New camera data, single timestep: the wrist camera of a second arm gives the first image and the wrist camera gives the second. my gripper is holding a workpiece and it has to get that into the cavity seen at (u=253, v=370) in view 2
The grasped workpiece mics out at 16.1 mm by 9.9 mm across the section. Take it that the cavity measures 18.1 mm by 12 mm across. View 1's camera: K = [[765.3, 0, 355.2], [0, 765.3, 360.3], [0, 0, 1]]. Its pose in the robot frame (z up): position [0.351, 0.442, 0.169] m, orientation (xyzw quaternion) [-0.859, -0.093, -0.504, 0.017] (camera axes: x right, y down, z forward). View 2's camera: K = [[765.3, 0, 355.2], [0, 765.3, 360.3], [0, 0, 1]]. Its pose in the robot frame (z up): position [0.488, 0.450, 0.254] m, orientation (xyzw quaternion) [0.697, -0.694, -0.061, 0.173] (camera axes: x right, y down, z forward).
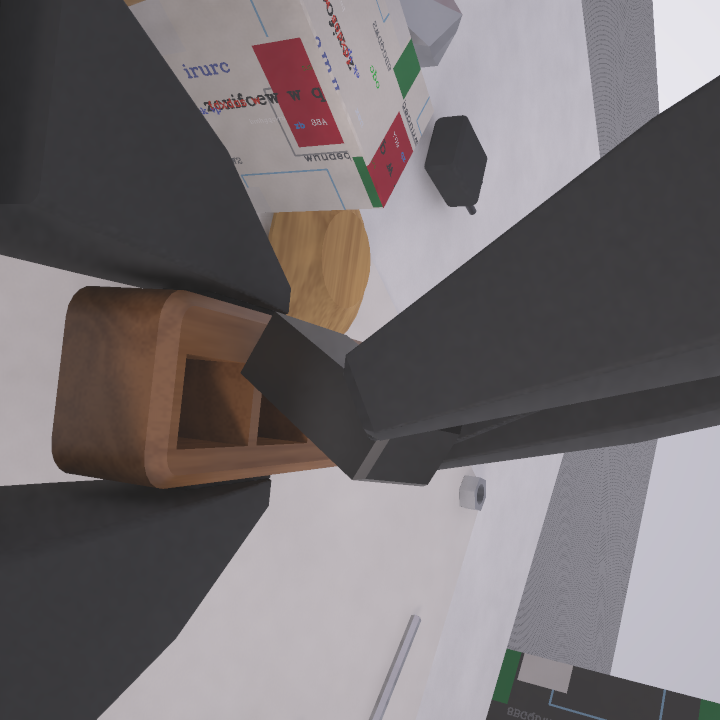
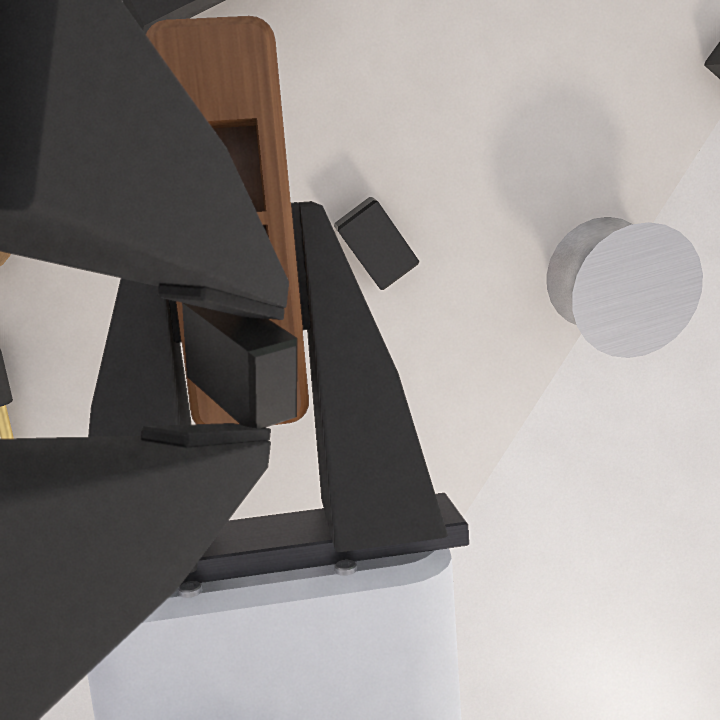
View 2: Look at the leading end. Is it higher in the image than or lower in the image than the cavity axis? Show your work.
Leading end at x=205, y=333, cavity at x=253, y=370
Gap along the axis ≈ 5.3 mm
Pushed straight in, it lands at x=206, y=329
Its miss has a component of 42.5 px up in the image
Scale that way ≈ 4.75 px/mm
Offset = 42.5 / 4.75 = 8.9 mm
Answer: Higher
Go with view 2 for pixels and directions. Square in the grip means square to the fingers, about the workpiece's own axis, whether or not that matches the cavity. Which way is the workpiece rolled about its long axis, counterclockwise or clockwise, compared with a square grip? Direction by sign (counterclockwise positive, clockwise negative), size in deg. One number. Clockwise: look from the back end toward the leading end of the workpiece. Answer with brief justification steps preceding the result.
Across its leading end, its midline runs from x=186, y=337 to x=223, y=328
Square in the fingers, that would run from x=187, y=330 to x=222, y=335
So it's rolled about 21° counterclockwise
Answer: +21
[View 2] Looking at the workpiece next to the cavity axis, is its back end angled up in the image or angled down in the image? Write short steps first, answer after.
Leading end at x=205, y=333
20 mm back along its center line: x=257, y=373
If it were straight, that would be at x=199, y=351
The difference has a component of 27.3 px down in the image
At about 5.55 px/mm, that's 27.3 / 5.55 = 4.9 mm
Its back end leans asin(4.9 / 20) = 14° that way, so its leading end points up in the image
Answer: Down
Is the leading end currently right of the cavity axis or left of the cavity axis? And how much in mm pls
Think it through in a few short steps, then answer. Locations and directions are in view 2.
Leading end at x=205, y=333, cavity at x=253, y=370
Gap along the axis ≈ 5.3 mm
Pushed straight in, it lands at x=206, y=329
Its miss has a component of 45.5 px left
Scale that way ≈ 4.88 px/mm
Offset = 45.5 / 4.88 = 9.3 mm
Answer: Left, 9.3 mm
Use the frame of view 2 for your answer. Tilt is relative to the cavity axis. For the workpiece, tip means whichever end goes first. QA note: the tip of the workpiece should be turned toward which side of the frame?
Right
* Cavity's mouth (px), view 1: x=219, y=403
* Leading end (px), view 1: x=292, y=350
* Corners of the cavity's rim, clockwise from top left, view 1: x=186, y=353, x=256, y=364, x=247, y=446, x=176, y=449
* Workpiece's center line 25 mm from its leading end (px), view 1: x=407, y=449
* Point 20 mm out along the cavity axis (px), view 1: x=356, y=418
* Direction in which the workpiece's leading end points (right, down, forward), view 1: [-0.63, -0.51, 0.59]
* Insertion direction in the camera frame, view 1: [-0.93, -0.07, 0.36]
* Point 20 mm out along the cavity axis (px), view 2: x=254, y=392
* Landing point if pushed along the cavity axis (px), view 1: x=260, y=347
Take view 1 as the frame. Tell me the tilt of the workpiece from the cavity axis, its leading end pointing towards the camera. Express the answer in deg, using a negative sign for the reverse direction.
-19
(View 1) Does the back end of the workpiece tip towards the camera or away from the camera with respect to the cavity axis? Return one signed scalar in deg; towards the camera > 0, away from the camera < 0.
+19
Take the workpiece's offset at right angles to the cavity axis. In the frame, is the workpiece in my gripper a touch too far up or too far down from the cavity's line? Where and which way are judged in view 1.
up
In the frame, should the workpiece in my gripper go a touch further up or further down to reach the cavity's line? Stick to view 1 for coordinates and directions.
down
